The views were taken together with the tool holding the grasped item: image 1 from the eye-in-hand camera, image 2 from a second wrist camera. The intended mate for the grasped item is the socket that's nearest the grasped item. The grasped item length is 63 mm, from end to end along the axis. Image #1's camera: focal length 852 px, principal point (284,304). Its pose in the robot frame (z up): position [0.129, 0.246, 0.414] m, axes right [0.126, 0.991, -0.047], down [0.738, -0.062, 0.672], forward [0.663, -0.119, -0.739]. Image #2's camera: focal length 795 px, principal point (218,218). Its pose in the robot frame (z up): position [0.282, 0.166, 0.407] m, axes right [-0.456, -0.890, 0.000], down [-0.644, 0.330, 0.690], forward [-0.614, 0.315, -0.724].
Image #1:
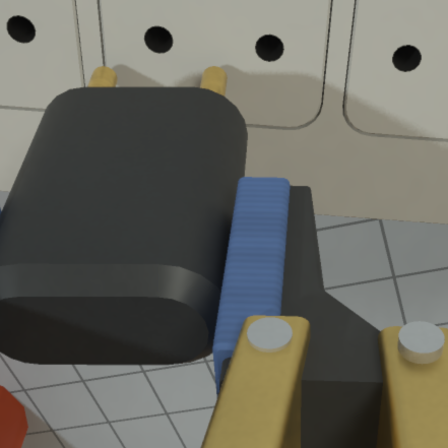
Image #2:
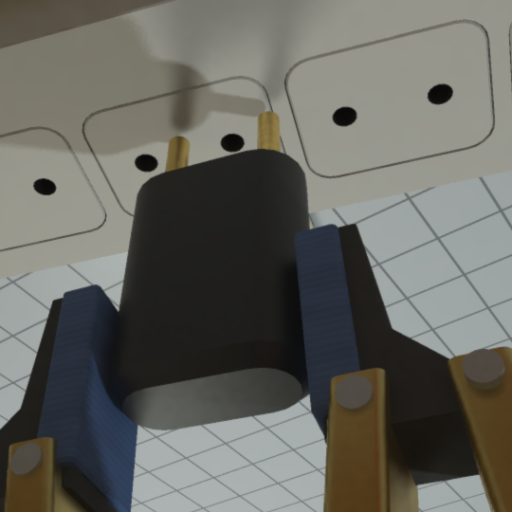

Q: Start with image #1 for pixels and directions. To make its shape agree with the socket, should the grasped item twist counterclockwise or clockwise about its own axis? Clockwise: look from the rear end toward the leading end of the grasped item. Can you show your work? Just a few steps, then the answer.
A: Across its leading end, its midline runs from (93,76) to (227,76)
Matched to the socket, that would run from (92,72) to (227,80)
So it's rolled about 4° counterclockwise
Answer: clockwise

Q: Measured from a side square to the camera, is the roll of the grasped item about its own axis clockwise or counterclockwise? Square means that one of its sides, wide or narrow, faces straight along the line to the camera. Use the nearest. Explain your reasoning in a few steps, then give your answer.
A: Across its leading end, its midline runs from (93,76) to (227,76)
Square to the camera, that would run from (93,56) to (224,95)
So it's rolled about 19° counterclockwise
Answer: counterclockwise

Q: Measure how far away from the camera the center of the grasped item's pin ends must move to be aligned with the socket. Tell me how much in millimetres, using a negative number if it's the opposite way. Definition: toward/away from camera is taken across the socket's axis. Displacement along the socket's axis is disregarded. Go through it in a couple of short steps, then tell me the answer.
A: Image #1: leading end at (160,76), socket at (214,44)
Image #2: leading end at (223,130), socket at (188,153)
Let g be the gap along the axis, d the offset away from image #1's camera, and s the offset to the right in image #1
s ≈ -7.3 mm
In image #1 it looks 7.7 mm out along the axis: 0.44 g + 0.9 d + 0.05 s = 7.7
In image #2 it looks -4.8 mm out along the axis: 0.63 g - 0.77 d + 0.06 s = -4.8
Solving: g = 2.5 mm, d = 7.7 mm
Answer: -7.7

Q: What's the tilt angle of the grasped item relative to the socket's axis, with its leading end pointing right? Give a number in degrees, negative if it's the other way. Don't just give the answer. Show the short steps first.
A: Leading end at (160,76)
50 mm back along its center line: (113,261)
If it were straight, that would be at (100,259)
The difference has a component of 13.1 px right
At about 7.88 px/mm, that's 13.1 / 7.88 = 1.7 mm
Its rear end leans asin(1.7 / 50) = 2° that way, so its leading end points left
Answer: -2

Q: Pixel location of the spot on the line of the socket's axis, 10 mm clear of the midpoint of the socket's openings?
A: (207,71)

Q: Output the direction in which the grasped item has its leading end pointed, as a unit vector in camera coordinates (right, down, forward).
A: [0.01, -0.68, 0.74]

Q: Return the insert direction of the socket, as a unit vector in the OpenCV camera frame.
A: [0.05, -0.67, 0.74]

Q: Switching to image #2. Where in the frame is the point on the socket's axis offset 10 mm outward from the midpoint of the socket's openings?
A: (187,184)

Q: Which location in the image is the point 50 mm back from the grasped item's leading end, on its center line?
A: (214,328)

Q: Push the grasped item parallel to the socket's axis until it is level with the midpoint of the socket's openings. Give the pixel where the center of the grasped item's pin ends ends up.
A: (223,123)

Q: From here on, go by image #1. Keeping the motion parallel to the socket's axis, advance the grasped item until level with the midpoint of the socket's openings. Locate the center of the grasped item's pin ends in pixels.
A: (162,69)

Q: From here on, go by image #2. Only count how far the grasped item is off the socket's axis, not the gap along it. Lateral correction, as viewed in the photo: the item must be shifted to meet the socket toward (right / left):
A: Left

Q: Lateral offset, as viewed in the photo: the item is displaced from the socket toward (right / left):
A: Right

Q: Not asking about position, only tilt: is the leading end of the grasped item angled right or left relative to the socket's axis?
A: right
